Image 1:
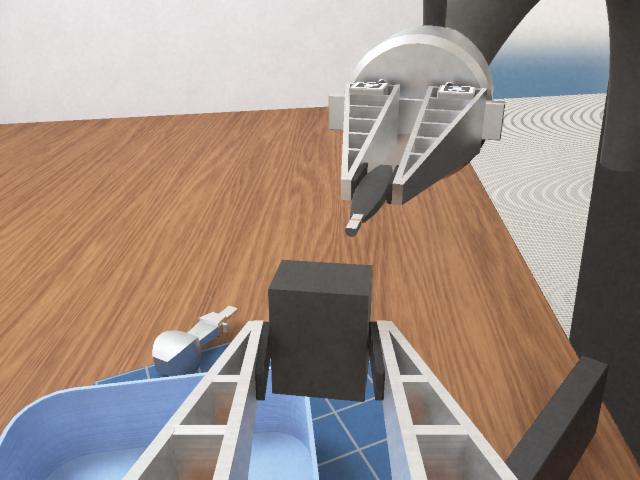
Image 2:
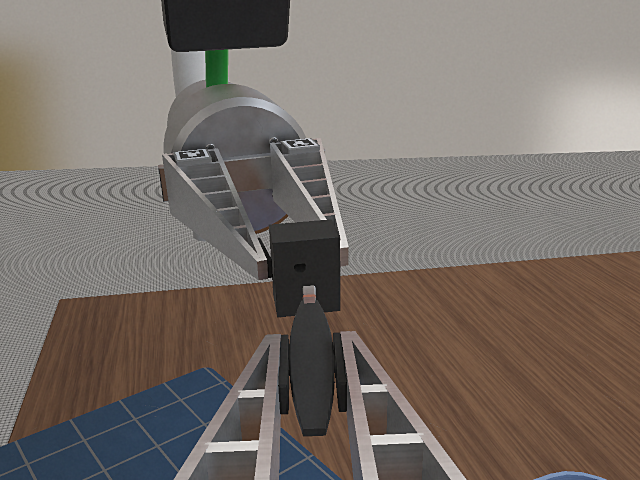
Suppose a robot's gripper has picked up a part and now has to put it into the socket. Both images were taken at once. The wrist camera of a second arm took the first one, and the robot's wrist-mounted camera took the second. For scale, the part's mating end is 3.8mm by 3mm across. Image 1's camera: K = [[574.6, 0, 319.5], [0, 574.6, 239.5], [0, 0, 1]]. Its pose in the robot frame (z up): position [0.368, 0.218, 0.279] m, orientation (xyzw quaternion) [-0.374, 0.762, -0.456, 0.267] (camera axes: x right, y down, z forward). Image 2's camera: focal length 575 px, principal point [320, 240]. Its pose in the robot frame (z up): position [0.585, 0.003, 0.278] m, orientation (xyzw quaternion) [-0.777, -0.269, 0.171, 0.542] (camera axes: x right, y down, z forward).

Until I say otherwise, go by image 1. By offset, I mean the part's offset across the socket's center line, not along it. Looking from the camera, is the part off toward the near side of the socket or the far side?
Near side
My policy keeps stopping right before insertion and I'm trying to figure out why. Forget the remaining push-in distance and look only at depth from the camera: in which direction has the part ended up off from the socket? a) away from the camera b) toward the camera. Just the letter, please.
b
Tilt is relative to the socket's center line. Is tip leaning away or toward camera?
away
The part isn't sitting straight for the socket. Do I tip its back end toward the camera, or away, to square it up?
Away
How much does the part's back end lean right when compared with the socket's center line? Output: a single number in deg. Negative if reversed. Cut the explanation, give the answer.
+7
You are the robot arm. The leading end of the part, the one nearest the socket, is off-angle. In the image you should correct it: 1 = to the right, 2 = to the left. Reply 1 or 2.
1
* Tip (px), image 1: [350, 231]
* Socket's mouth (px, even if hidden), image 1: [336, 298]
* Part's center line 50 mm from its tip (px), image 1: [380, 176]
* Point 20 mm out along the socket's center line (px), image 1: [344, 264]
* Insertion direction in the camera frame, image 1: [-0.14, 0.39, -0.91]
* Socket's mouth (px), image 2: [300, 267]
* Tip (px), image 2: [309, 288]
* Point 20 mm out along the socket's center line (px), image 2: [308, 295]
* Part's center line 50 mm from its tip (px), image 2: [312, 394]
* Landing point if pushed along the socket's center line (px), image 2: [296, 248]
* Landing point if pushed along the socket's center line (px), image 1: [340, 273]
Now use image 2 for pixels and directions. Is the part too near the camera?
Yes
